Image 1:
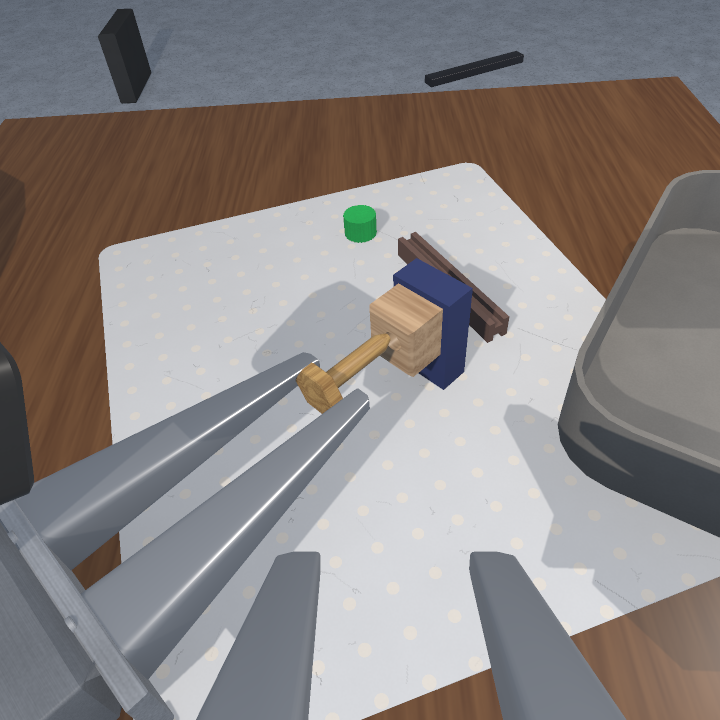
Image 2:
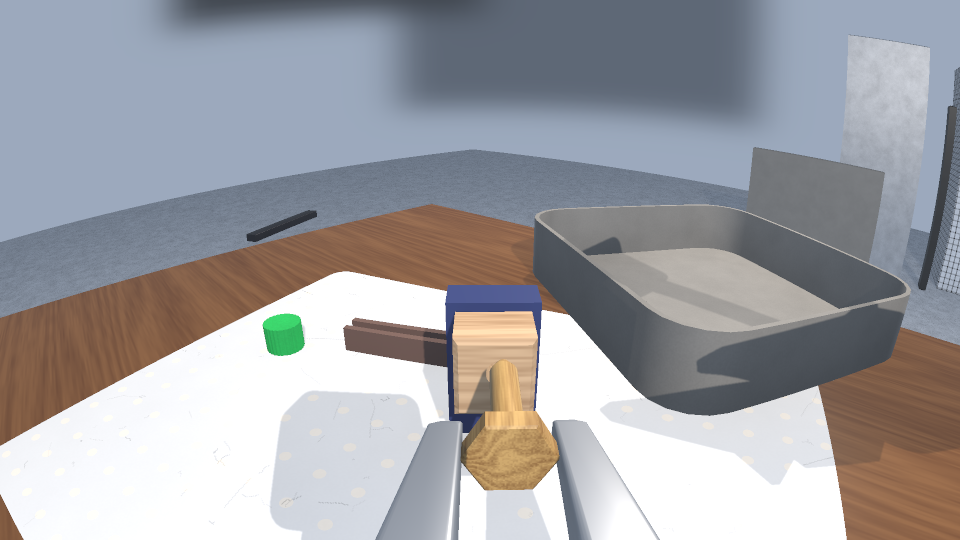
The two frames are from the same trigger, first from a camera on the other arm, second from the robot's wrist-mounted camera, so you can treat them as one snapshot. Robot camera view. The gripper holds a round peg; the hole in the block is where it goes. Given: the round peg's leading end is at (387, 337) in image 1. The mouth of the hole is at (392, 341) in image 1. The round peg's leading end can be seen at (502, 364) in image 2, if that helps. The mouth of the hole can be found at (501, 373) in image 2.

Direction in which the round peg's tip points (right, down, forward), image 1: [0.70, -0.55, 0.45]
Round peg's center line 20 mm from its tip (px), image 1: (348, 367)
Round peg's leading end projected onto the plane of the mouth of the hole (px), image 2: (502, 359)
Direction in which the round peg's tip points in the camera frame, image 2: [0.00, -0.34, 0.94]
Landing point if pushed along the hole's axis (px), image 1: (392, 333)

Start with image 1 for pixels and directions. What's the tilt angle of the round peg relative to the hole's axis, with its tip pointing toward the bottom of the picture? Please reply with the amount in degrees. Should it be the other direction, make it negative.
0

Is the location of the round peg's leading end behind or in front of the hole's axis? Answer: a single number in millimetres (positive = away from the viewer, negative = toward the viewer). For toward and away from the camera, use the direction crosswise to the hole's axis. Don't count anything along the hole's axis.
-3.9

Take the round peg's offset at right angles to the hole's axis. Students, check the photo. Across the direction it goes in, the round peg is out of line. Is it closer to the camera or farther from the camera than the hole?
Closer
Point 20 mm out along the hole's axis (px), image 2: (504, 418)
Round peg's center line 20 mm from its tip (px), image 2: (506, 410)
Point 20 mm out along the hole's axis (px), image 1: (355, 370)
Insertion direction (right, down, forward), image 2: [0.00, -0.34, 0.94]

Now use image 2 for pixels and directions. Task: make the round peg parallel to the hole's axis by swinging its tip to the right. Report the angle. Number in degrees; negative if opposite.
0
